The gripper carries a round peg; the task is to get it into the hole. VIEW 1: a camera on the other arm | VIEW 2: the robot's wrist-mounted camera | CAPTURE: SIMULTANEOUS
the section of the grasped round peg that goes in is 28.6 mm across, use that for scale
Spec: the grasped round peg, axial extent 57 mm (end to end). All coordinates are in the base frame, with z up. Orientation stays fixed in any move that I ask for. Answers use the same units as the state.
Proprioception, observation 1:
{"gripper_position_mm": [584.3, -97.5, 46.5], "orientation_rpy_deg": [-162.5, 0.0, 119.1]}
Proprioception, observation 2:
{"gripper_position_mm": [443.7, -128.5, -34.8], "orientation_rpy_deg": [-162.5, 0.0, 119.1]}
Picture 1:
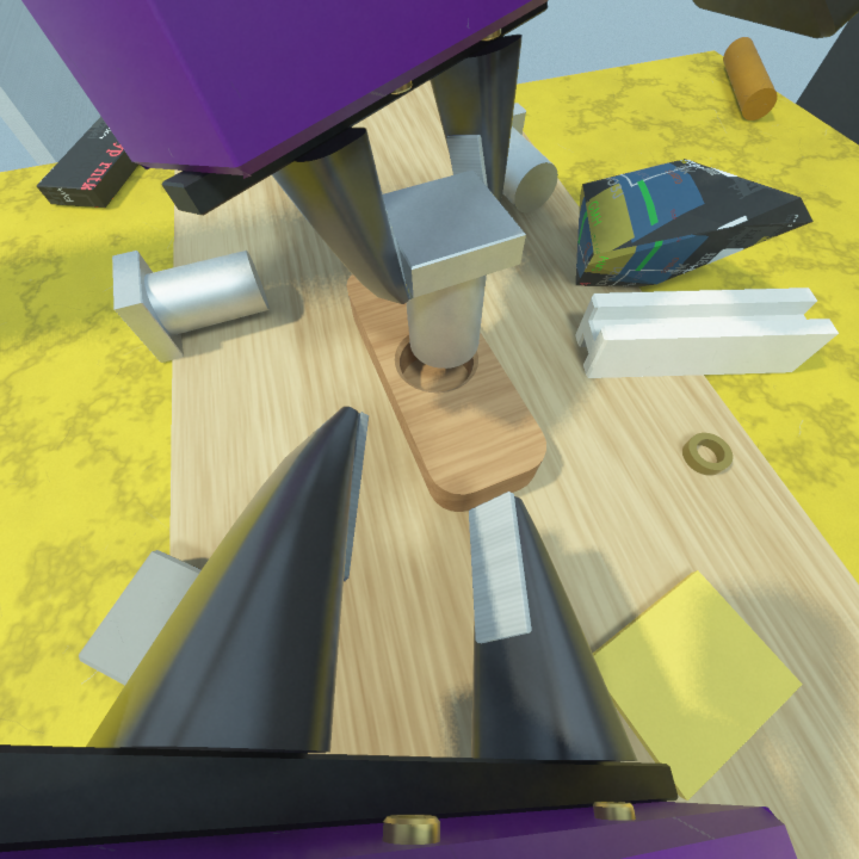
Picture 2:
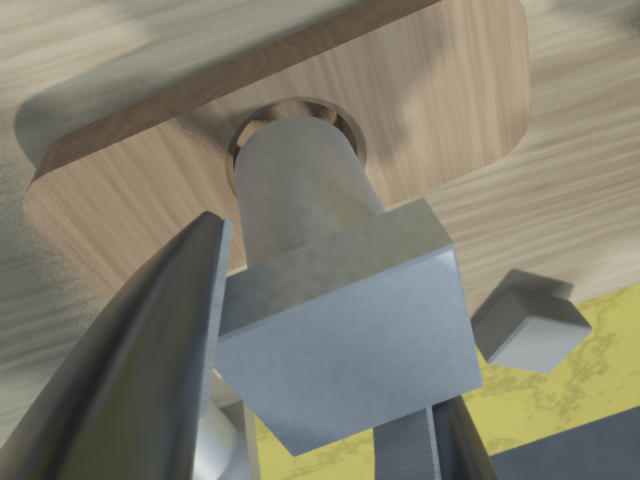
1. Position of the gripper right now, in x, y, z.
[443.7, -128.5, -34.8]
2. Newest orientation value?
[-162.5, 0.0, 119.1]
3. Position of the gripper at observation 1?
[584.3, -97.5, 46.5]
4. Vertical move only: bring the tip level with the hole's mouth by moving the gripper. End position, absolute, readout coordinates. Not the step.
[443.7, -128.5, -43.6]
